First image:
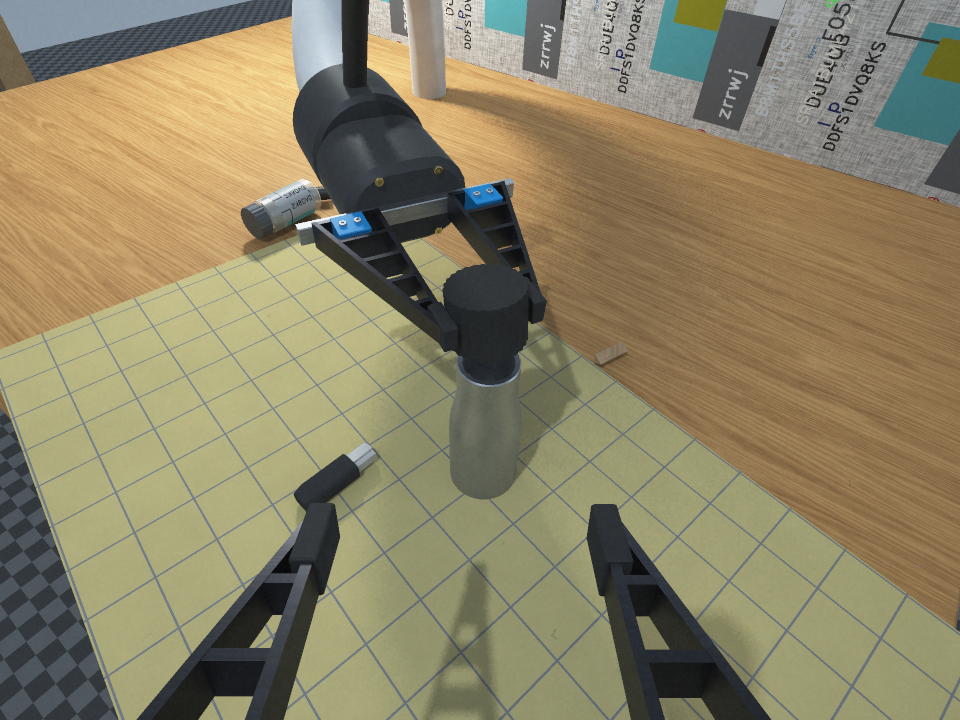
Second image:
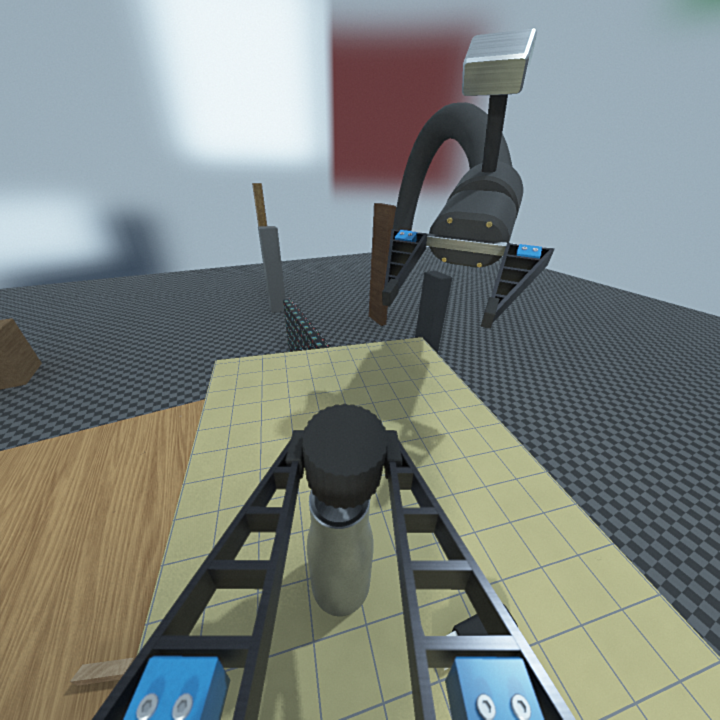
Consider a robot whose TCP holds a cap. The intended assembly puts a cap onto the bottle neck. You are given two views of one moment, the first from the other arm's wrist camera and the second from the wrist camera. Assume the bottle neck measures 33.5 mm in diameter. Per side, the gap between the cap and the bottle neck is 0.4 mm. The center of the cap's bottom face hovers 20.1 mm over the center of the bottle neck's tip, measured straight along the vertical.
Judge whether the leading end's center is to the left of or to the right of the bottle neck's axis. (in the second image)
right

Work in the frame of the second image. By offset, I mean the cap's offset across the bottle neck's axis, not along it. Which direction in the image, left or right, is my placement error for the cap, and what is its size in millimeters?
Right, 2.4 mm

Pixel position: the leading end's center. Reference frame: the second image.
(343, 470)

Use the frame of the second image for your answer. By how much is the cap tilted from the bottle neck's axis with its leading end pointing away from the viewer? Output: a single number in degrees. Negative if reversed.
7

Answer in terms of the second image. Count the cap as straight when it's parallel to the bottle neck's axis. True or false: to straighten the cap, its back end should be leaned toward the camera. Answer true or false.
false

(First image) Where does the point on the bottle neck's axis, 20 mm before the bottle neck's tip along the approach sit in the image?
(490, 333)

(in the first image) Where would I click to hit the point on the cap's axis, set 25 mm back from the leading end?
(485, 293)

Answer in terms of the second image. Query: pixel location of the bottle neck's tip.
(339, 496)

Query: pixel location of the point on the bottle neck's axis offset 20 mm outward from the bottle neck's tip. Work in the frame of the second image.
(339, 473)

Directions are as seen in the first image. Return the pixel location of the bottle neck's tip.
(488, 361)

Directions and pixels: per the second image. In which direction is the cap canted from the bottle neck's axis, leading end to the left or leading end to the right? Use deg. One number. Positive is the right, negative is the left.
-1

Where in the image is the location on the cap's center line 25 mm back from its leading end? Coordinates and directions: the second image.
(345, 441)

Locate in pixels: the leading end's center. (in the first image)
(488, 336)

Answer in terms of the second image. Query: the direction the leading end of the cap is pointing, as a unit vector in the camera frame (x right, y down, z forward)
[-0.04, 0.78, 0.62]

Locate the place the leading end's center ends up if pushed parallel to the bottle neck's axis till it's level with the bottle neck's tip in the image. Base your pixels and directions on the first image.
(486, 365)

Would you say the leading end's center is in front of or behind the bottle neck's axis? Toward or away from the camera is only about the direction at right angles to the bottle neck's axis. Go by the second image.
behind

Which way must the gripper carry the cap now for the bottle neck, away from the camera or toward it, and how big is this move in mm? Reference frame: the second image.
Toward the camera, 1.7 mm.

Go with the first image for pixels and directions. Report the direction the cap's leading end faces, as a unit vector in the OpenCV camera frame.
[0.05, 0.76, 0.65]

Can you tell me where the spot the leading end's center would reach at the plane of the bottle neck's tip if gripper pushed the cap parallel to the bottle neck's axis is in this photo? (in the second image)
(343, 493)
